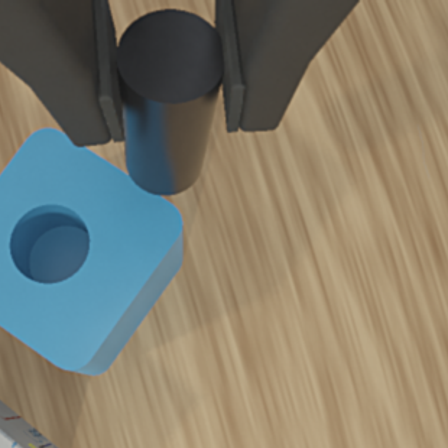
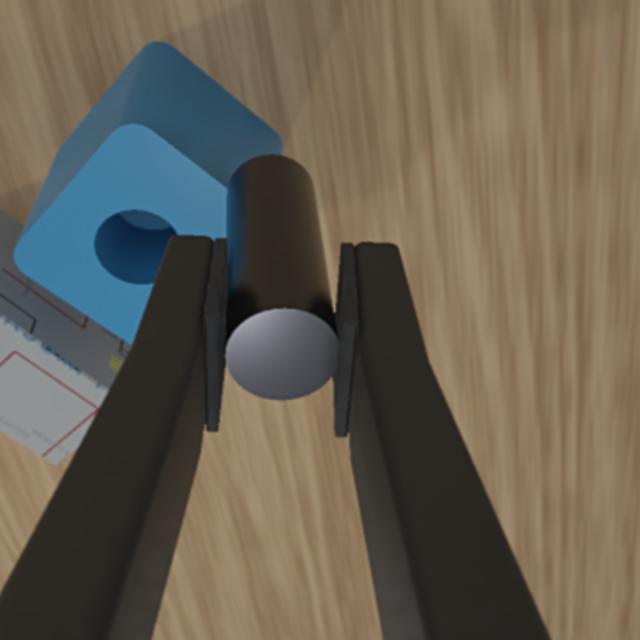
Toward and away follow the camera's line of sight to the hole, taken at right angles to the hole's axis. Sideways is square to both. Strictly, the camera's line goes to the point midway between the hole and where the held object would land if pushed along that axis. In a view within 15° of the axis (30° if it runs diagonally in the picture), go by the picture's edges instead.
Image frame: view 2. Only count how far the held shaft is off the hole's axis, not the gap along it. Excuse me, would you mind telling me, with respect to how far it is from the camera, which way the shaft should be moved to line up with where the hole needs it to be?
Farther from the camera
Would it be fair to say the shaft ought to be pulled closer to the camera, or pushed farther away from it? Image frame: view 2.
pushed
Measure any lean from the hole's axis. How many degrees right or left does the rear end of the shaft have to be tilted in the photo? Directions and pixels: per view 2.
3° left.
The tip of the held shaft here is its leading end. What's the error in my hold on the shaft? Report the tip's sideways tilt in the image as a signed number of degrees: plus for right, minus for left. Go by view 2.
-3°
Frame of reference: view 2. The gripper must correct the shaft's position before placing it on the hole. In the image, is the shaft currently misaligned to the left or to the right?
To the right
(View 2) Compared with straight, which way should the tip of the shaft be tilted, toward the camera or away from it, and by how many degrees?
Toward the camera, 2°
